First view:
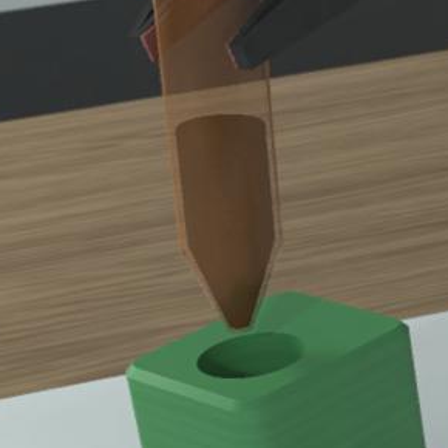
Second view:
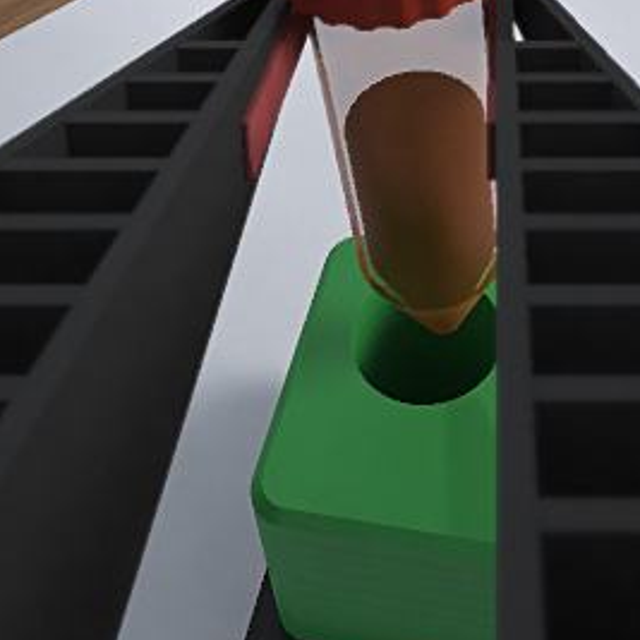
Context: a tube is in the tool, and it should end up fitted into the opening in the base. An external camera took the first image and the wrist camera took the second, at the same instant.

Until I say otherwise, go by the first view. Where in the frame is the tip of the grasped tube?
(240, 328)
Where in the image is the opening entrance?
(251, 354)
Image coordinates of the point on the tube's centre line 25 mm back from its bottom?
(228, 210)
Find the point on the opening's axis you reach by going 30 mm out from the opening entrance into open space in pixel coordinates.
(226, 215)
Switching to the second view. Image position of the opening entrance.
(427, 335)
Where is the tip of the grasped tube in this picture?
(443, 318)
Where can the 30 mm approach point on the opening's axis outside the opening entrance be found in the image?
(418, 198)
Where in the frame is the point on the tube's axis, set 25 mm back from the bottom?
(427, 210)
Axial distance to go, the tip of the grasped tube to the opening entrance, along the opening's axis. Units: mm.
5 mm
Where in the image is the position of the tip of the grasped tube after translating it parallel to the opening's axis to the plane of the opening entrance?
(444, 339)
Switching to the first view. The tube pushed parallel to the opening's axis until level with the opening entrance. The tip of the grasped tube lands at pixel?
(244, 351)
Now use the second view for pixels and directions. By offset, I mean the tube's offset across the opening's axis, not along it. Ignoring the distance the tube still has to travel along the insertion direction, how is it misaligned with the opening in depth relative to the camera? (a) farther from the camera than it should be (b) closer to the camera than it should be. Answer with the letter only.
b
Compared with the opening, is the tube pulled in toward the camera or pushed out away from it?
Pulled in
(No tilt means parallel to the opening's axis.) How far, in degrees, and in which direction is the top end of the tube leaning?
3° to the left
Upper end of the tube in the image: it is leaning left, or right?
left
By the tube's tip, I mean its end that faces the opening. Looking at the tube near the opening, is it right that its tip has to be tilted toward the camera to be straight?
Yes
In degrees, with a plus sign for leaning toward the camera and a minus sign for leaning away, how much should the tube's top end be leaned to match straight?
-3°
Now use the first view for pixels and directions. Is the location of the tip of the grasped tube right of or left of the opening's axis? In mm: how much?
1 mm left
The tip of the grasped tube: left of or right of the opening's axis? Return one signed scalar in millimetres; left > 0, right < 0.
1
